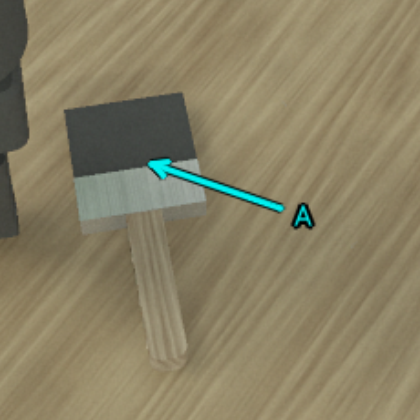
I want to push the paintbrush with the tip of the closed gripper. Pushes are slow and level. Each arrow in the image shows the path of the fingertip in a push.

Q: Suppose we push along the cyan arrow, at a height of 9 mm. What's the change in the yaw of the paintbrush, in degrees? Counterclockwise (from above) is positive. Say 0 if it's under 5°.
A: 15
